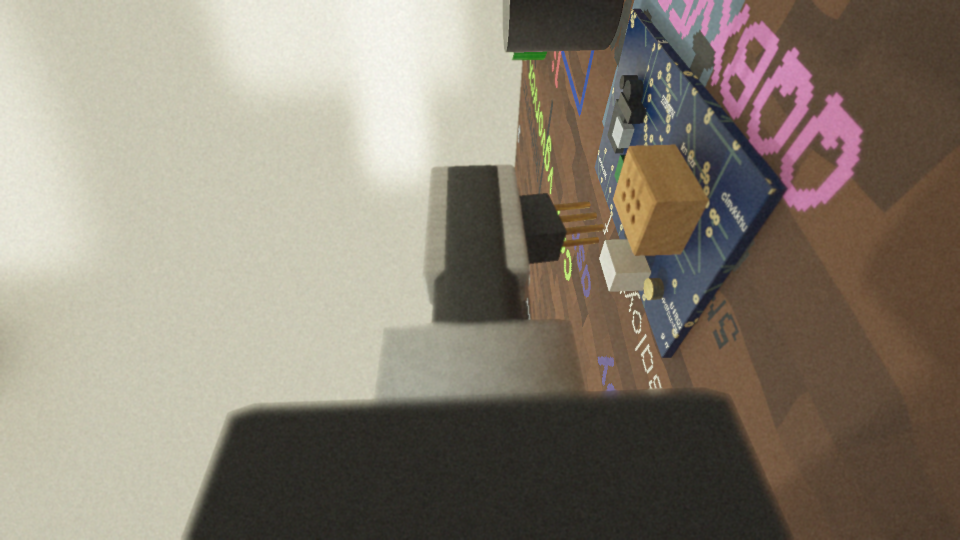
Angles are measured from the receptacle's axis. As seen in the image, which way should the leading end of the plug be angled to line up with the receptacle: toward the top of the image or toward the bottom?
bottom
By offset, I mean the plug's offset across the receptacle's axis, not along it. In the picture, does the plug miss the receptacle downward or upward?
It misses downward in the picture.
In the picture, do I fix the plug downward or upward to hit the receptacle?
Fix it upward in the picture.
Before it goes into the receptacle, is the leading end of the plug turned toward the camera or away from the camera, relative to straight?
away
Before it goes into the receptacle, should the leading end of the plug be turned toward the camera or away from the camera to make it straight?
toward
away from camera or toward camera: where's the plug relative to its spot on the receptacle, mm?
away from camera, 2.4 mm
